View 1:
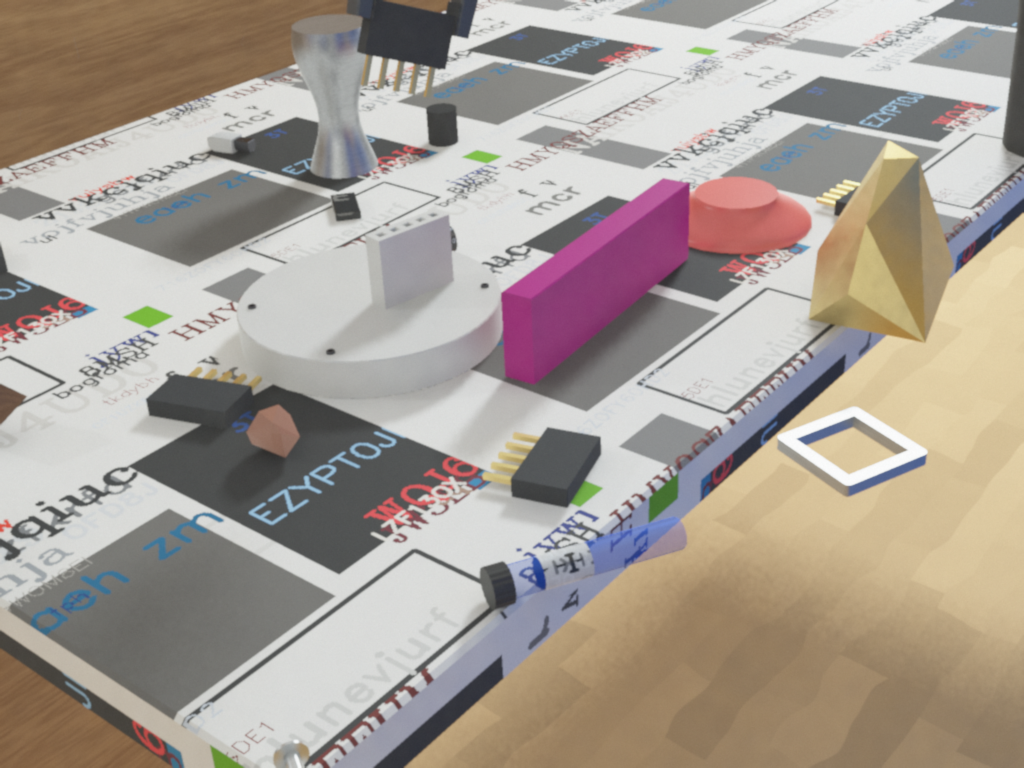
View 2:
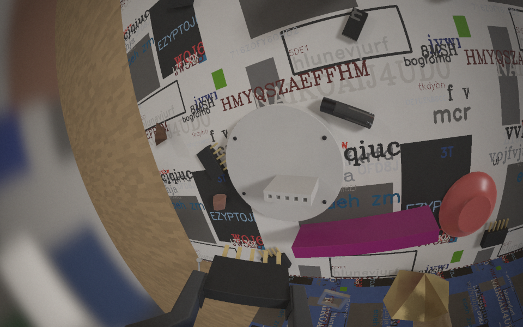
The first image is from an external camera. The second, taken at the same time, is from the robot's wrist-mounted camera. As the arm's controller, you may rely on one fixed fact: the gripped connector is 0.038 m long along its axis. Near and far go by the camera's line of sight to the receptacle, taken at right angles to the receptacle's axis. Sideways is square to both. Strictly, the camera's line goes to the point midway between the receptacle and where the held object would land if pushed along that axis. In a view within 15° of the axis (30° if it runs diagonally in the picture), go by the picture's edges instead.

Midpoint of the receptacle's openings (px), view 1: (407, 224)
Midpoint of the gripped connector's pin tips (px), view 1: (396, 91)
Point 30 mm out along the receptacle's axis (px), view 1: (402, 165)
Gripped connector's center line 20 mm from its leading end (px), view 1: (404, 47)
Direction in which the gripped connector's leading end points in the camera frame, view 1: [-0.21, 0.95, 0.25]
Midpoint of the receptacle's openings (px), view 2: (286, 198)
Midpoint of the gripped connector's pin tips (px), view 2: (252, 250)
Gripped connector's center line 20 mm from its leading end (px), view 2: (249, 274)
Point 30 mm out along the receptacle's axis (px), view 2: (274, 218)
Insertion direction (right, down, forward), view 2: [0.41, -0.35, 0.84]
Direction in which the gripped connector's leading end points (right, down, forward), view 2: [0.06, -0.31, 0.95]
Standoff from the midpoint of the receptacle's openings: 65.8 mm
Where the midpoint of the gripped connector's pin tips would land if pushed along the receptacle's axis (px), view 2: (286, 198)
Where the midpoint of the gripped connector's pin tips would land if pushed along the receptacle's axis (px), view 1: (407, 224)
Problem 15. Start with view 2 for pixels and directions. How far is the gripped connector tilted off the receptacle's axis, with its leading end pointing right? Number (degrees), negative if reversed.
-17.0
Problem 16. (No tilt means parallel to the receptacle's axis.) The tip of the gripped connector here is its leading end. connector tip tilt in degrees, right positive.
-17.0
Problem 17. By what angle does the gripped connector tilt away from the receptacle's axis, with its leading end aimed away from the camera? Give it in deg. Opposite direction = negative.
12.6
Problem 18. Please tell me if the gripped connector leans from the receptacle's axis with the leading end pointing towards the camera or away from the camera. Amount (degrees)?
12.6 deg away
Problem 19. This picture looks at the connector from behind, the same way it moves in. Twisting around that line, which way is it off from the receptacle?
Clockwise.
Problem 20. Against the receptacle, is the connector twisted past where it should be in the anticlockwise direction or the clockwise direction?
clockwise
